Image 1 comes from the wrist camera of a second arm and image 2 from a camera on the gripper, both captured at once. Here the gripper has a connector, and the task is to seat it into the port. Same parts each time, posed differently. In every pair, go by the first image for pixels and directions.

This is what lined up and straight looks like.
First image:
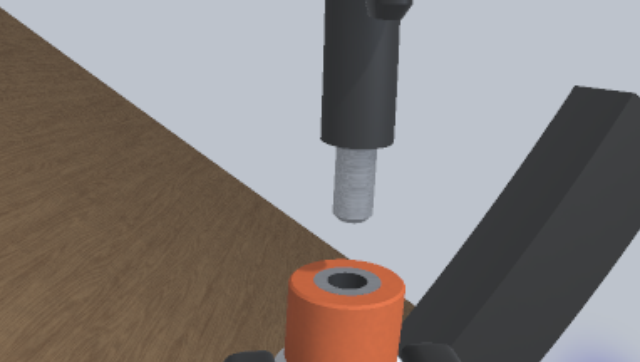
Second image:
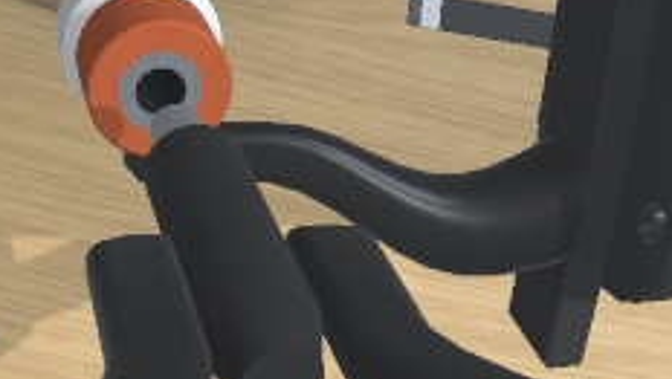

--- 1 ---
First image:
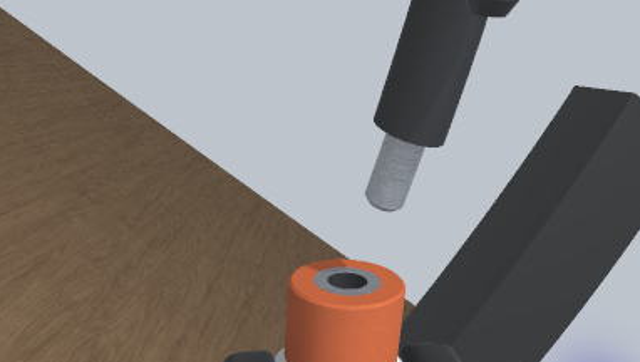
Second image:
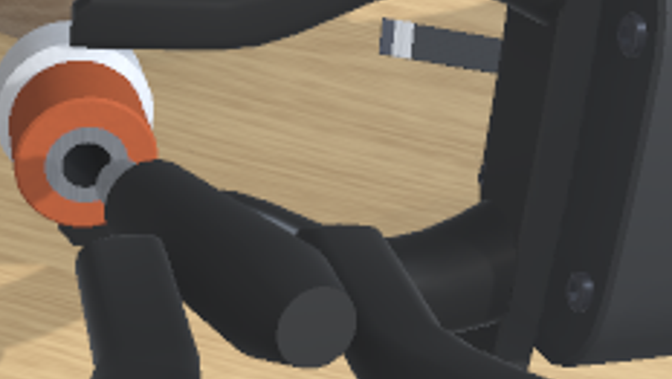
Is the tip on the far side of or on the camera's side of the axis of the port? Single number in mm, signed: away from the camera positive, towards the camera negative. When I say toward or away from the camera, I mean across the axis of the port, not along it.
-0.9
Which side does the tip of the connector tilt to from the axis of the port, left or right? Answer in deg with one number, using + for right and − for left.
-15
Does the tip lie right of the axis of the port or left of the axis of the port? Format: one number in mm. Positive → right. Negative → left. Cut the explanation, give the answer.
3.9
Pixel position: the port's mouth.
(347, 280)

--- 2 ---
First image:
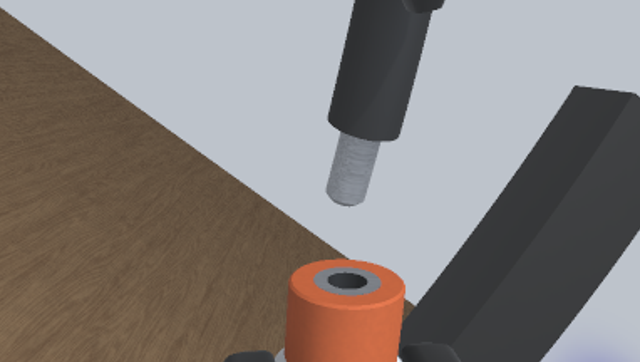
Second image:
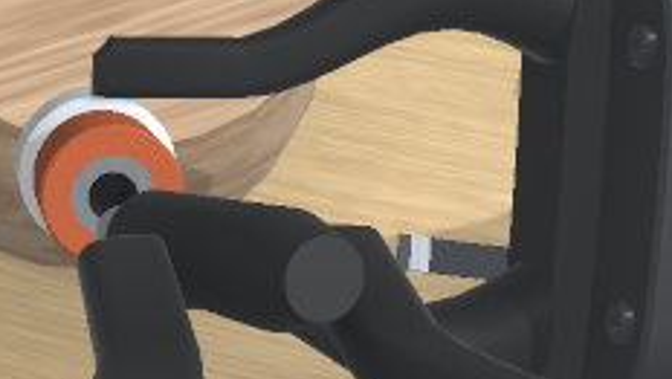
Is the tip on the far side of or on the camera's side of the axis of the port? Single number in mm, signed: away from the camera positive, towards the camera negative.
0.5
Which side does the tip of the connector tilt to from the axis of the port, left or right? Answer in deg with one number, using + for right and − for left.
-11
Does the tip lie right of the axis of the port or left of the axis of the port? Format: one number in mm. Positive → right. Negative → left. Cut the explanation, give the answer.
-1.3
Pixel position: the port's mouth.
(347, 280)
